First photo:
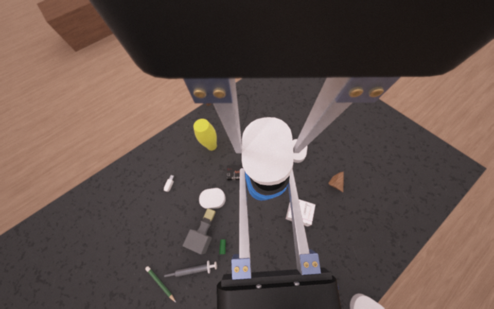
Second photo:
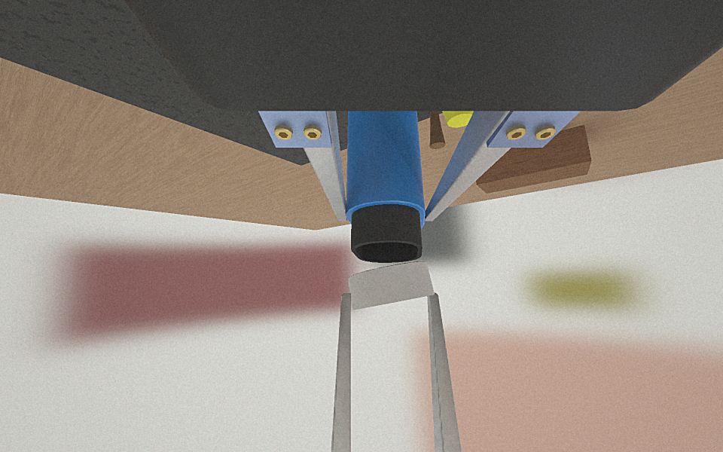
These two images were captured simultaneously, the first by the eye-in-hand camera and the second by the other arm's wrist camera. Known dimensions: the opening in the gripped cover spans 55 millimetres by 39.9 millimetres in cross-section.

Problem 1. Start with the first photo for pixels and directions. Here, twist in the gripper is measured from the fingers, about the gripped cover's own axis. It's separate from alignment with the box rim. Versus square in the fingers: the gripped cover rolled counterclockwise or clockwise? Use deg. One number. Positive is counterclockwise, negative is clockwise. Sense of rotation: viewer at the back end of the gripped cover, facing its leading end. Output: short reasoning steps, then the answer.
Across its leading end, its midline runs from (245, 155) to (292, 152)
Square in the fingers, that would run from (245, 155) to (292, 152)
So it's rolled about 0°
Answer: 0
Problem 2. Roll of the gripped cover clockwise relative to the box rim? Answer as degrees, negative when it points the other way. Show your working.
Across its leading end, its midline runs from (245, 155) to (292, 152)
Matched to the box rim, that would run from (246, 160) to (291, 147)
So it's rolled about 14° clockwise
Answer: 14
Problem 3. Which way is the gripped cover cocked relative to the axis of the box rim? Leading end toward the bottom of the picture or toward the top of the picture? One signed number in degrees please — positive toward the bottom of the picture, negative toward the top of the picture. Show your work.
Leading end at (268, 154)
10 mm back along its center line: (267, 150)
If it were straight, that would be at (269, 151)
The difference has a component of 0.4 px toward the top of the picture
At about 1.05 px/mm, that's 0.4 / 1.05 = 0.4 mm
Its back end leans asin(0.4 / 10) = 2° that way, so its leading end points toward the bottom of the picture
Answer: 2
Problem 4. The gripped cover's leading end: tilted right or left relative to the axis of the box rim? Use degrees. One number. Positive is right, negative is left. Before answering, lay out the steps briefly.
Leading end at (268, 154)
10 mm back along its center line: (267, 150)
If it were straight, that would be at (269, 151)
The difference has a component of 2.0 px left
At about 1.1 px/mm, that's 2.0 / 1.1 = 1.8 mm
Its back end leans asin(1.8 / 10) = 10° that way, so its leading end points right
Answer: 10
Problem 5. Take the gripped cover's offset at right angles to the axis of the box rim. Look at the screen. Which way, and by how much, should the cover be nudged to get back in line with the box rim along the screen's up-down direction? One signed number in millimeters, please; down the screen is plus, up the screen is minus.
+10.6 mm
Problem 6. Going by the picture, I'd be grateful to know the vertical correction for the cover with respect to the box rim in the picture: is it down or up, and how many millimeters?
Down, 10.6 mm
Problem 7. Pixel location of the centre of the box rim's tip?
(267, 166)
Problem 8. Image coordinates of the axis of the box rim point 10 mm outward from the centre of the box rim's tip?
(268, 164)
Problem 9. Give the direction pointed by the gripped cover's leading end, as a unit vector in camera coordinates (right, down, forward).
[0.19, 0.31, 0.93]
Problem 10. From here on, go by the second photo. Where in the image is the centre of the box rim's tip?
(387, 253)
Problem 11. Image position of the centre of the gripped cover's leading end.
(385, 272)
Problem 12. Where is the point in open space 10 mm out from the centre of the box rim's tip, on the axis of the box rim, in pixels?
(388, 270)
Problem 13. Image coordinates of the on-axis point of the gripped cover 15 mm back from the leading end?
(390, 297)
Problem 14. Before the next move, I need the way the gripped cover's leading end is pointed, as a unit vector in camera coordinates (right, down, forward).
[-0.18, -0.94, 0.28]
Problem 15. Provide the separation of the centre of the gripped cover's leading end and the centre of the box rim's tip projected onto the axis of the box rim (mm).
9.0 mm
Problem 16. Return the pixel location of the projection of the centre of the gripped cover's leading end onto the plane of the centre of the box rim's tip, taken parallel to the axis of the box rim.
(384, 257)
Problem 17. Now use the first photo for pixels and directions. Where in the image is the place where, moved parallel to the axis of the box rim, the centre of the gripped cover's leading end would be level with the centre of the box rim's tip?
(267, 156)
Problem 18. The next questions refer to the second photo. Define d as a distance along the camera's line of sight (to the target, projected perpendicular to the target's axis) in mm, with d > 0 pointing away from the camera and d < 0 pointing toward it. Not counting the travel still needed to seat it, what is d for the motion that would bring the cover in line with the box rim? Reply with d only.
-10.5
